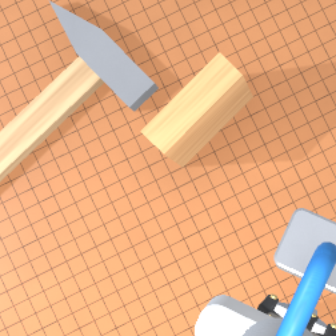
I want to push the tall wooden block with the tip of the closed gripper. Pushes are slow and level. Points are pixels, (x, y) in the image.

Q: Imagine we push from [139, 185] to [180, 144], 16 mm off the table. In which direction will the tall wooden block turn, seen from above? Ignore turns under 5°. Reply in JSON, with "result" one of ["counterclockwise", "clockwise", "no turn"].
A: {"result": "no turn"}
